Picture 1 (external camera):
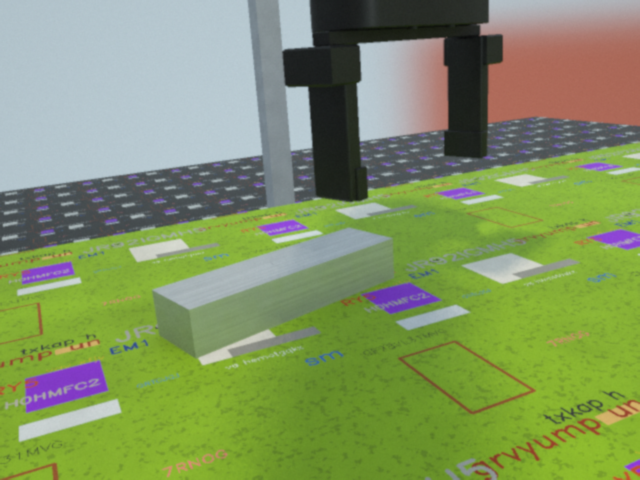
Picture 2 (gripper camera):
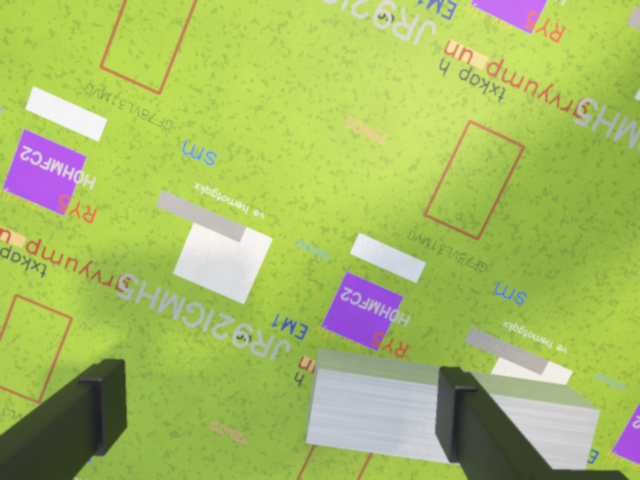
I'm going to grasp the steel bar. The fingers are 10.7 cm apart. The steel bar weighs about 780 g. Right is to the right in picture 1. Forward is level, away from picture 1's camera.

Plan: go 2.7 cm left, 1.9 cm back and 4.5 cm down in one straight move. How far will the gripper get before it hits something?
About 4.2 cm
